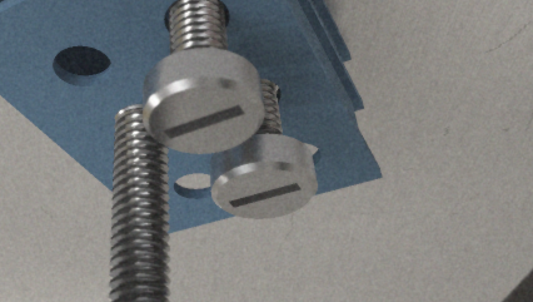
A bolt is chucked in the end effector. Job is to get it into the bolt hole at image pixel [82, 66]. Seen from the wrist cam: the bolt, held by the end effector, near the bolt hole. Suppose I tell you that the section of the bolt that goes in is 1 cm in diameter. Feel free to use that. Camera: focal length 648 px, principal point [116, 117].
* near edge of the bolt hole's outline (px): [82, 46]
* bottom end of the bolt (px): [141, 117]
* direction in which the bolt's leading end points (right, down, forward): [0.03, -0.84, 0.54]
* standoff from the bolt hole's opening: 12 mm
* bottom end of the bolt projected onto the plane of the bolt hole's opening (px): [142, 69]
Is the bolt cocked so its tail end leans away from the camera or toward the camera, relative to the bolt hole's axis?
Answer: away
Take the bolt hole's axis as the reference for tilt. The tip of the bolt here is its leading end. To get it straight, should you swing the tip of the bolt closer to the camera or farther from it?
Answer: farther
